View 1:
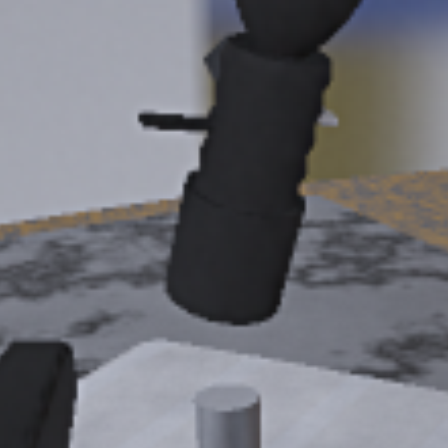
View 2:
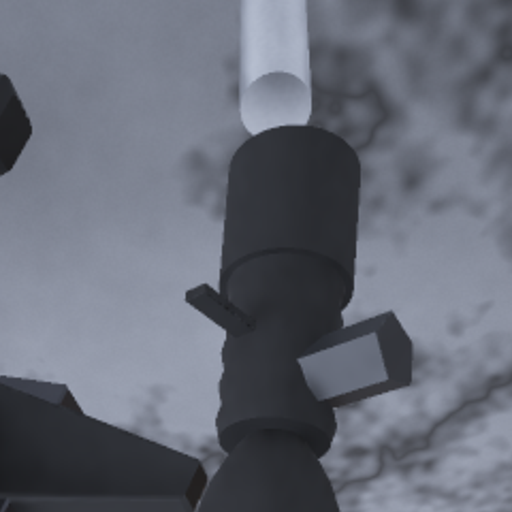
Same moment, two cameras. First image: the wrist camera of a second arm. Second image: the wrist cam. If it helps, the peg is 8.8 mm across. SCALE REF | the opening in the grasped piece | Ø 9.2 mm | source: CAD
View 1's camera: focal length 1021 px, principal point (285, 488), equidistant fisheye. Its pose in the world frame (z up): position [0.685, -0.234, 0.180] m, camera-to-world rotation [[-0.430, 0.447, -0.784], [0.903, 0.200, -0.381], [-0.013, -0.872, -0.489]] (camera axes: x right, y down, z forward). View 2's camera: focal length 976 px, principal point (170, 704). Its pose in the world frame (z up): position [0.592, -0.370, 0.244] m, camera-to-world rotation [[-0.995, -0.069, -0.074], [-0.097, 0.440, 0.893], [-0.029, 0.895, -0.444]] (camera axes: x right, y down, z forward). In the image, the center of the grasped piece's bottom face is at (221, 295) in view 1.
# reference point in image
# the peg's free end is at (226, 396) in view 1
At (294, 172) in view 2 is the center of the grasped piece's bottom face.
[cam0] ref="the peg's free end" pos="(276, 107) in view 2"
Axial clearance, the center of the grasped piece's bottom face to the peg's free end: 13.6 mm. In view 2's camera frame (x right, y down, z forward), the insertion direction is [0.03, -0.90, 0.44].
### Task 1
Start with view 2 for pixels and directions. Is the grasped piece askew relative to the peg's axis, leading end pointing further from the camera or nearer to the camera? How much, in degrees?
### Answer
nearer, 16 deg
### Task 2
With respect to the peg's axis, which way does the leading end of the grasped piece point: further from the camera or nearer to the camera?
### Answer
nearer
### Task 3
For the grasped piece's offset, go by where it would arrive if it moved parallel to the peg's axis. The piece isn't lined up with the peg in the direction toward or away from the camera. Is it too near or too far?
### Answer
Too near
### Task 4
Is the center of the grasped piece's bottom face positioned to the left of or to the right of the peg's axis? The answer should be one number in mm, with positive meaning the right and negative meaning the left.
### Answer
2
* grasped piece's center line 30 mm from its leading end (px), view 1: (273, 79)
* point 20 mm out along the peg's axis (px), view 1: (221, 253)
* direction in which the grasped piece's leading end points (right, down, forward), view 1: [-0.23, 0.76, 0.60]
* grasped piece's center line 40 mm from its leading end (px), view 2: (270, 495)
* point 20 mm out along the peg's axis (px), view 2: (279, 216)
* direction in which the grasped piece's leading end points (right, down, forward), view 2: [0.09, -0.98, 0.18]
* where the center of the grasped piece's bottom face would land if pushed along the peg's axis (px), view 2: (291, 100)
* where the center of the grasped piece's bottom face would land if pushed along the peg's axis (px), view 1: (225, 390)
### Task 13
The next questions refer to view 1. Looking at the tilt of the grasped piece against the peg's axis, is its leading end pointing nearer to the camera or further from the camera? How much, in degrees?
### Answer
further, 10 deg
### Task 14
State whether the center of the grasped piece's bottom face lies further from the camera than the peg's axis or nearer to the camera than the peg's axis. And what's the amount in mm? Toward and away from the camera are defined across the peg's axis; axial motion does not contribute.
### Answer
further, 2 mm
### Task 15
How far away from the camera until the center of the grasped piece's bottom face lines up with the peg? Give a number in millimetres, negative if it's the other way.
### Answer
-2
